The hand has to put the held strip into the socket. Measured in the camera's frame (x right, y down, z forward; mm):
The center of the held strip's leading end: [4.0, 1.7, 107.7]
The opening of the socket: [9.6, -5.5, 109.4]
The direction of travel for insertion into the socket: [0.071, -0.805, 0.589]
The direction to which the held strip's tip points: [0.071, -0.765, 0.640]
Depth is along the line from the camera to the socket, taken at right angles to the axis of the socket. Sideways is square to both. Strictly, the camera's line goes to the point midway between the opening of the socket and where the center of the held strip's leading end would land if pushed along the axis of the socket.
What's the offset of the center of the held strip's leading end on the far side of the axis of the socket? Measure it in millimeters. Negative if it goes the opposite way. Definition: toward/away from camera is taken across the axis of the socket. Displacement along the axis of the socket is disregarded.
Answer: 2.8
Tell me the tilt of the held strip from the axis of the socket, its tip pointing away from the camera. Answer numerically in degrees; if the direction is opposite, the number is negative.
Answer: 3.8
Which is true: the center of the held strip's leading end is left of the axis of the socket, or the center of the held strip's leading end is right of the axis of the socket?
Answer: left
